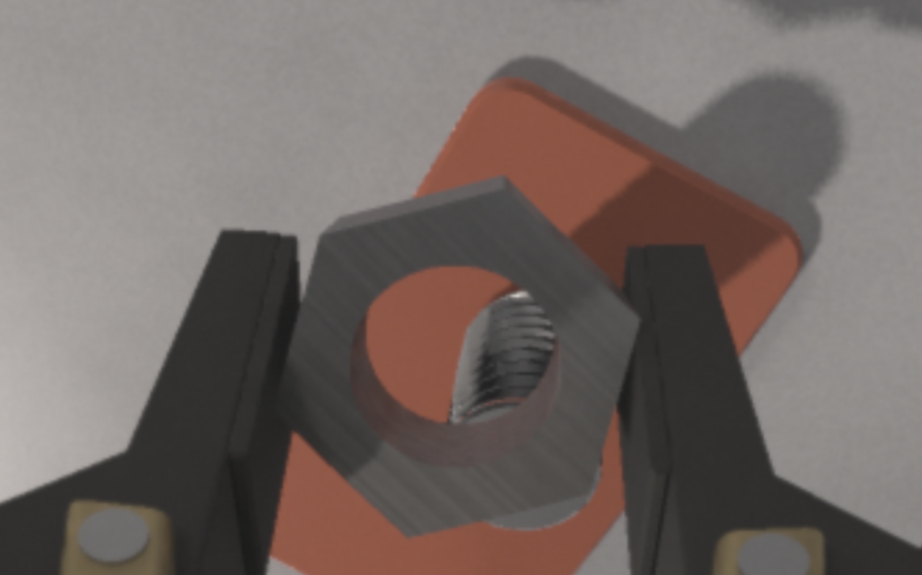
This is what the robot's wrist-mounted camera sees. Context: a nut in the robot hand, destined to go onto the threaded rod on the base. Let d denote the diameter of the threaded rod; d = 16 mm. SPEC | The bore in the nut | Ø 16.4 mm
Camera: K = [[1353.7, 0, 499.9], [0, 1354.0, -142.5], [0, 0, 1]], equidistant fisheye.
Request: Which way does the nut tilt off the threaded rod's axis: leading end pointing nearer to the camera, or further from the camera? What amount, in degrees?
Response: further, 18°

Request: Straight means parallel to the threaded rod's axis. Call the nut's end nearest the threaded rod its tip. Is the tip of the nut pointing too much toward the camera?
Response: No

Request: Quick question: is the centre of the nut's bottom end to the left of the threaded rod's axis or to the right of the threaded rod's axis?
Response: left

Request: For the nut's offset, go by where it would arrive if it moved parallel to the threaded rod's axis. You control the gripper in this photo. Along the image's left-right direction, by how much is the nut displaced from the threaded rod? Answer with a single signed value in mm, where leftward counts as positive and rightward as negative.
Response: +7.4 mm

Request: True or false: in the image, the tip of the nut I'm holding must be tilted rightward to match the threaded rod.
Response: True

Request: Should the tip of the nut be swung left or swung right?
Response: It should be swung right.

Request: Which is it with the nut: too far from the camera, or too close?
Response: Too close to the camera, 16.3 mm.

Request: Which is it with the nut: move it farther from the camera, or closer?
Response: Move it farther from the camera, 16.3 mm.

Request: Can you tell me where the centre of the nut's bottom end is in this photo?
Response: (459, 335)

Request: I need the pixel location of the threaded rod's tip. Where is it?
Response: (519, 470)

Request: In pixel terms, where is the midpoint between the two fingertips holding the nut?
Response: (460, 307)

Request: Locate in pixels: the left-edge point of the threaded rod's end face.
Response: (444, 457)

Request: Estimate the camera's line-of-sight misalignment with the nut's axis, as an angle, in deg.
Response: 11°

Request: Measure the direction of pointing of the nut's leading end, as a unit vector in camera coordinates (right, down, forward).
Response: [0.00, 0.15, 0.99]

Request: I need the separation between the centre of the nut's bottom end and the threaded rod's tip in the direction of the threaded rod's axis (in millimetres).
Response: 4.5 mm

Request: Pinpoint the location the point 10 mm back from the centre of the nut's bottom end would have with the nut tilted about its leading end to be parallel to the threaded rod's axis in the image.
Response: (446, 392)

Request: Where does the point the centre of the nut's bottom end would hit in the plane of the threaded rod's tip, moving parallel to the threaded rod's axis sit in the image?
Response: (465, 311)
